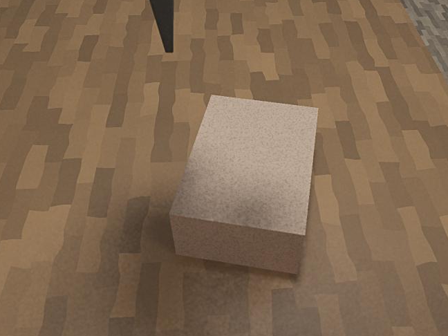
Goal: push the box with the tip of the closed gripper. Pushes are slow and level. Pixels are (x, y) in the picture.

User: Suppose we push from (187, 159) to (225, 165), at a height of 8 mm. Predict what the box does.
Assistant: It slides, and turns clockwise by about 10° (seen from above).
